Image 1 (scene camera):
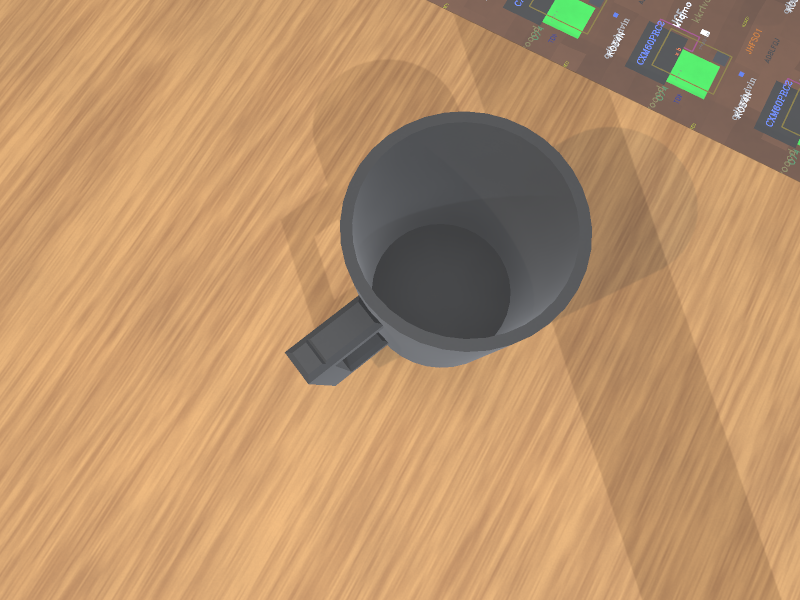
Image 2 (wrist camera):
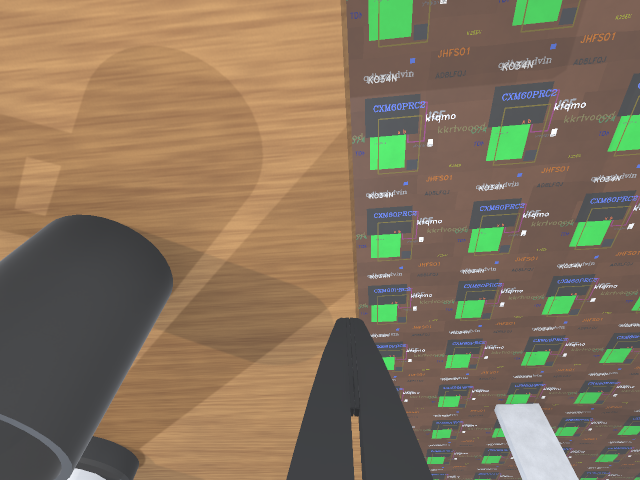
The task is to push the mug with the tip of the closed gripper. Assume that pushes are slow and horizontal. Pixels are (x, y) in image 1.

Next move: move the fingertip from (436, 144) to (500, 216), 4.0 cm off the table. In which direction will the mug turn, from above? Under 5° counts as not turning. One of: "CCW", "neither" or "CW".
CW
